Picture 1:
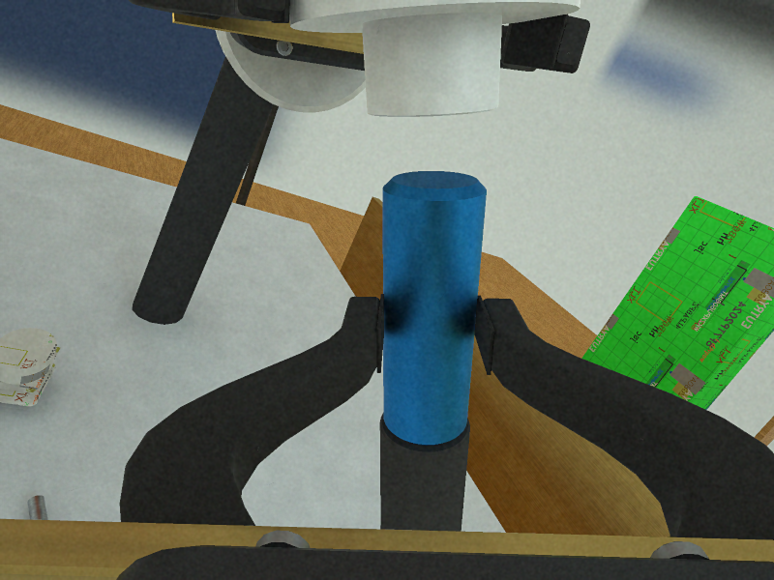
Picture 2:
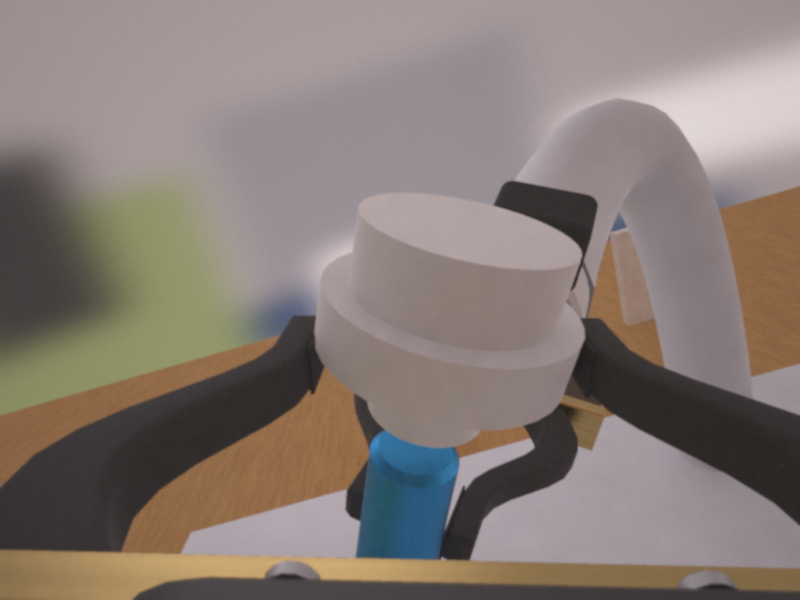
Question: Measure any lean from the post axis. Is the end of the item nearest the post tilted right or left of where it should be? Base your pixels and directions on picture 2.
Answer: left

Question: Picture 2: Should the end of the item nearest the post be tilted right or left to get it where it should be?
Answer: right

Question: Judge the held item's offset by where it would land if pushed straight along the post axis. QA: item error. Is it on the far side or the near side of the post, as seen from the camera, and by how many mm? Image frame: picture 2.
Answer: Near side, 2 mm
